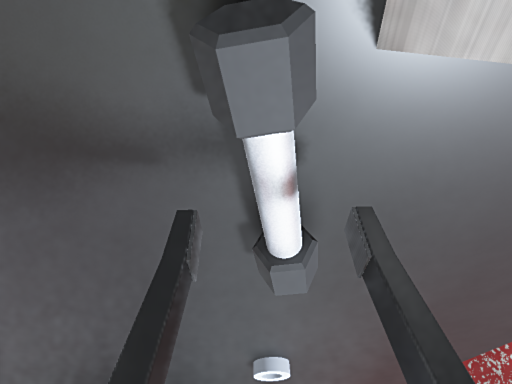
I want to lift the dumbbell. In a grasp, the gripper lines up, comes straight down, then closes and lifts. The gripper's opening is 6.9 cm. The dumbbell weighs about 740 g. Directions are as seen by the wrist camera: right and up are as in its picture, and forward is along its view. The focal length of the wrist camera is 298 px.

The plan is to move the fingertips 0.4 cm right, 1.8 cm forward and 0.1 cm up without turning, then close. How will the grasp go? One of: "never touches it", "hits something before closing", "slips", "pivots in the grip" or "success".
never touches it
